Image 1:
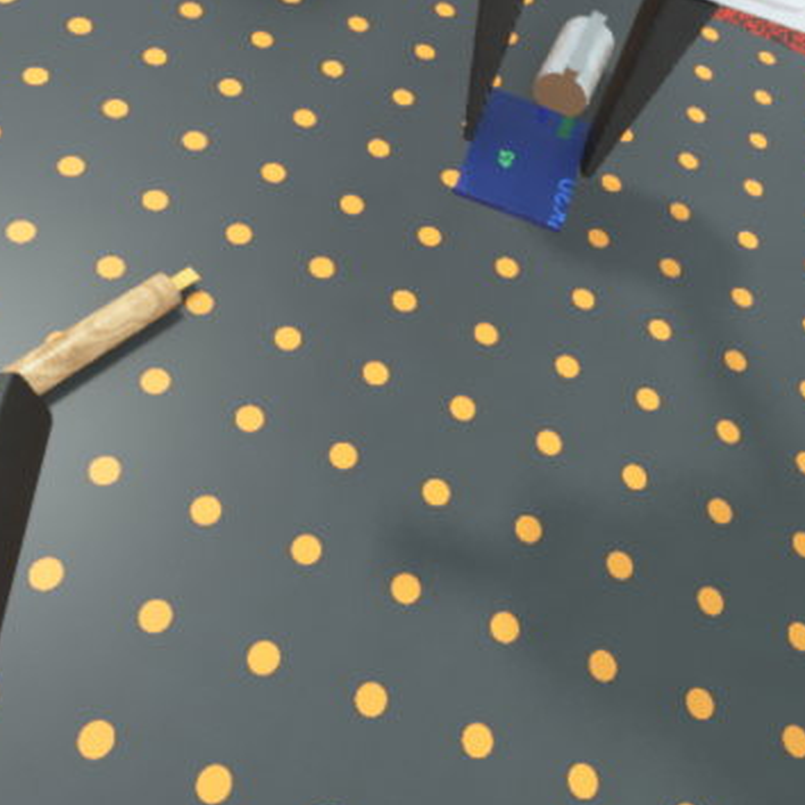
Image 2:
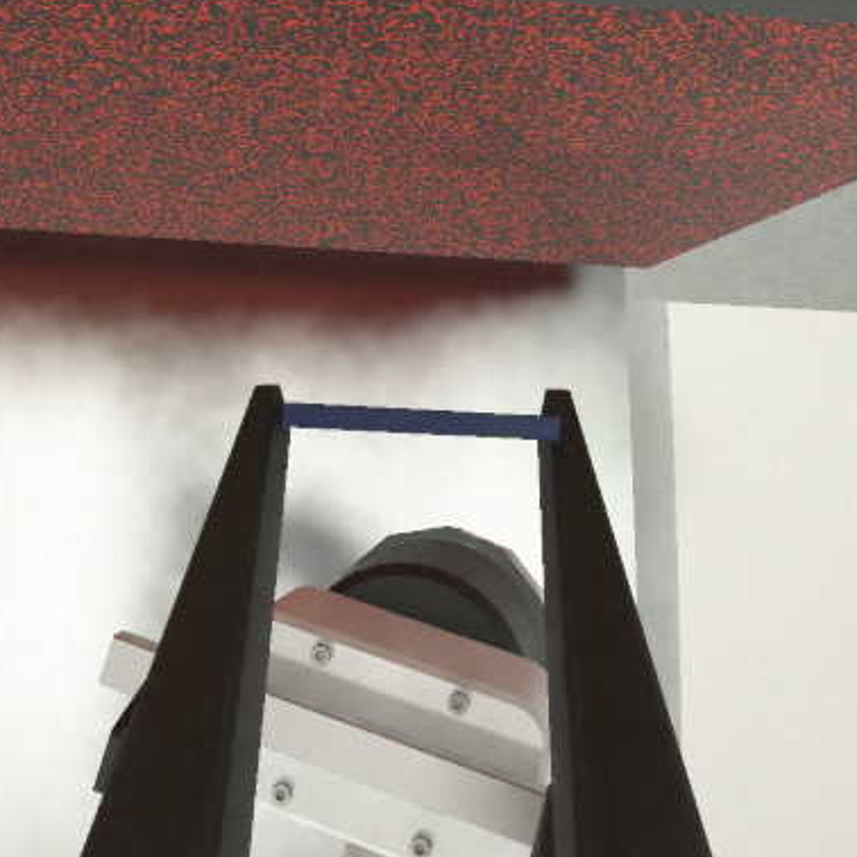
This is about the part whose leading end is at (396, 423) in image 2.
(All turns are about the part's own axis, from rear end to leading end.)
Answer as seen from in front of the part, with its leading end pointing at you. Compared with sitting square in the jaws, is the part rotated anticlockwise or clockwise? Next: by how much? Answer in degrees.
anticlockwise, 2.0 degrees
